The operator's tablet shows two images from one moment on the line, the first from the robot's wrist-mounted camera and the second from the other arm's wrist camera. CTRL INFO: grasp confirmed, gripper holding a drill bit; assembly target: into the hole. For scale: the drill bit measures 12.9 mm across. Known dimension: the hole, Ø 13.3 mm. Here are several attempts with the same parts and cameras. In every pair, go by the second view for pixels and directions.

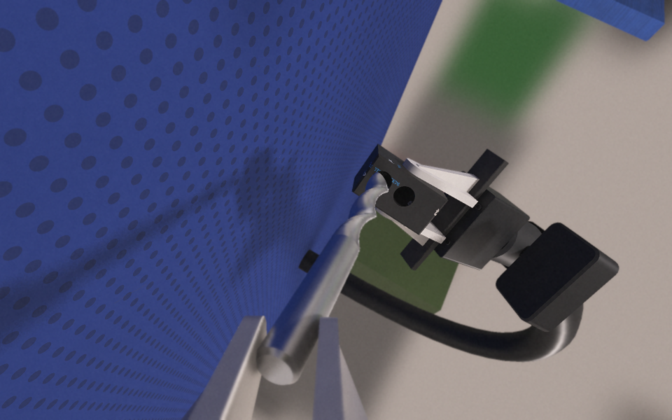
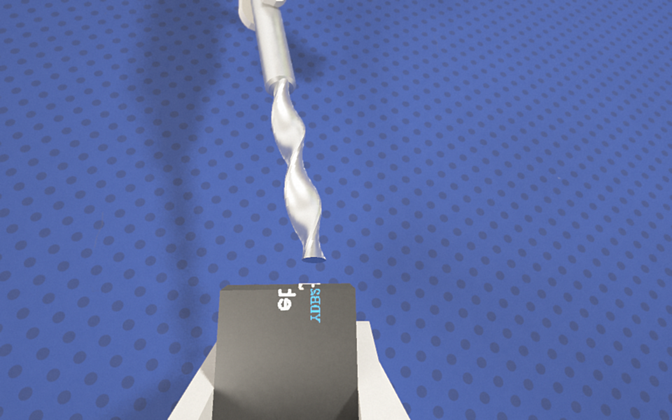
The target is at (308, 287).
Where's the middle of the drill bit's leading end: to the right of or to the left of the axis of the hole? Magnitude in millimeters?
Right, 2 mm

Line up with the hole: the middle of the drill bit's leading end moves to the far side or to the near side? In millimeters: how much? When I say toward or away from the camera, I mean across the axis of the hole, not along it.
Near side, 2 mm

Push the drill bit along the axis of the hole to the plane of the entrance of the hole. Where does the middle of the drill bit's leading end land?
(314, 287)

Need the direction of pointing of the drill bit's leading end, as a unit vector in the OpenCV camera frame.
[0.21, 0.91, -0.36]

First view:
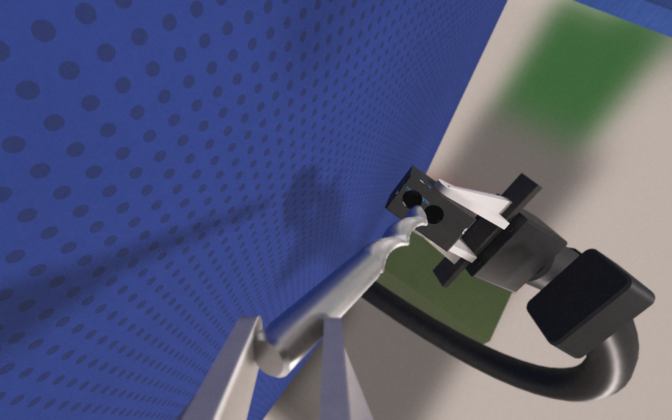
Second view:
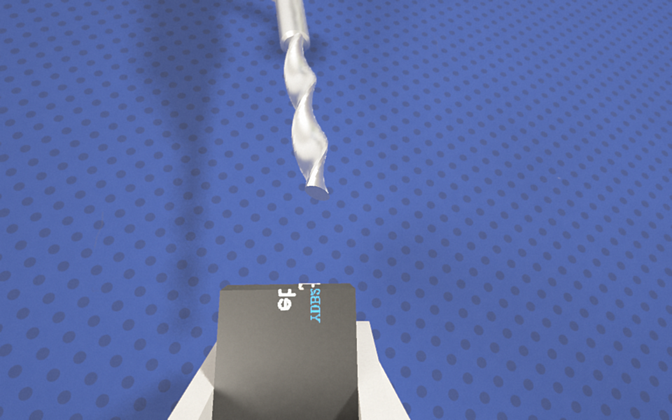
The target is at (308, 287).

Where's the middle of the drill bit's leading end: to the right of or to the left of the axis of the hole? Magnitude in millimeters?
Right, 3 mm

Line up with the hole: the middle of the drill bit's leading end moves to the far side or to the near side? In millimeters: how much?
Far side, 6 mm

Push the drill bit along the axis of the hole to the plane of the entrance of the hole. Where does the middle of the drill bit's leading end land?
(317, 287)

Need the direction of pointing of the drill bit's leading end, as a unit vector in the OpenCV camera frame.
[0.15, 0.88, -0.45]

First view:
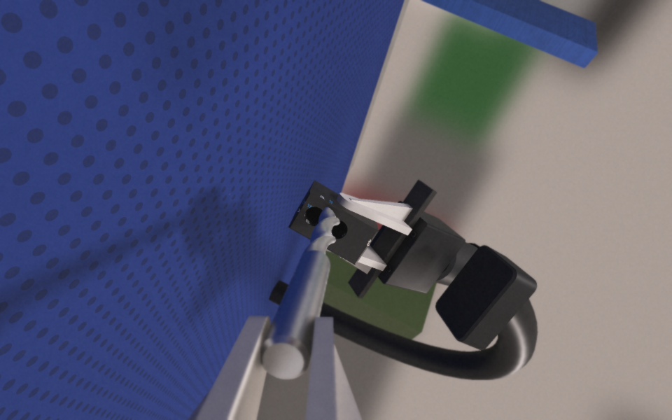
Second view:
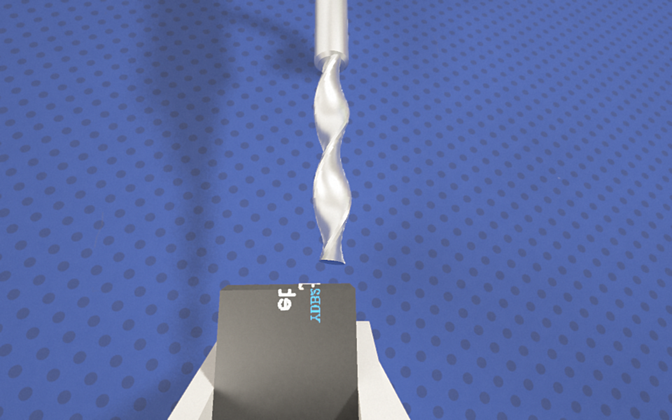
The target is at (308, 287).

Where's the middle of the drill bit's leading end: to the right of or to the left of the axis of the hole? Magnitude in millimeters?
Right, 8 mm

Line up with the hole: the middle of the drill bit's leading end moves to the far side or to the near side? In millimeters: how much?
Far side, 8 mm

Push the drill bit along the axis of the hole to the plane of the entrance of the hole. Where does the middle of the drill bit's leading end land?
(332, 286)

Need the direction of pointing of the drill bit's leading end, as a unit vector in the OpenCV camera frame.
[0.01, 0.96, -0.29]

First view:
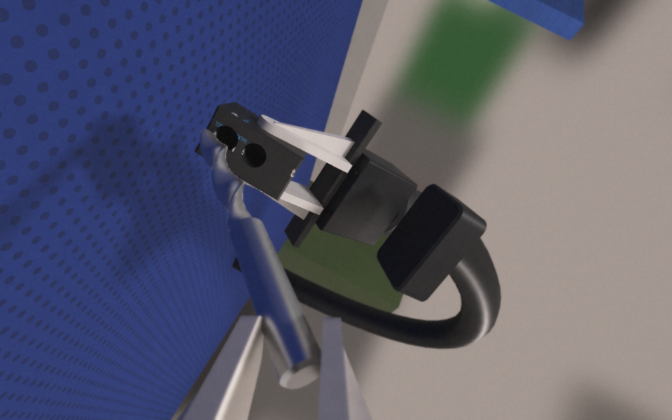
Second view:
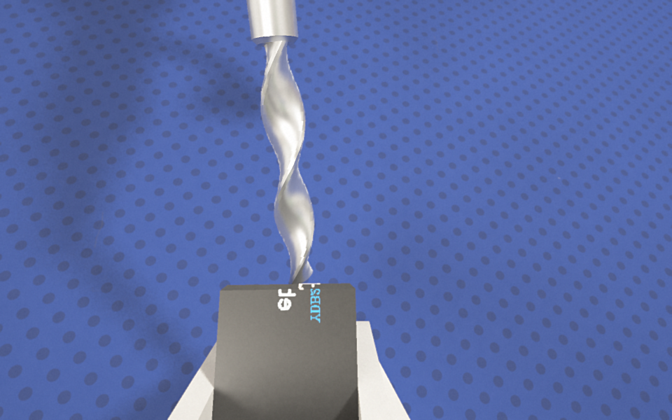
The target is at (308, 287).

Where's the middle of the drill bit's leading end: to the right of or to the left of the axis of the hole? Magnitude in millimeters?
Left, 3 mm

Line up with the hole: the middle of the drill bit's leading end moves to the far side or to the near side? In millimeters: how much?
Near side, 6 mm

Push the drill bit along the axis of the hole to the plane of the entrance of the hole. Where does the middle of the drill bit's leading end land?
(300, 288)

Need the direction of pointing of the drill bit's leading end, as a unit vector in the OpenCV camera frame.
[0.06, 0.94, 0.32]
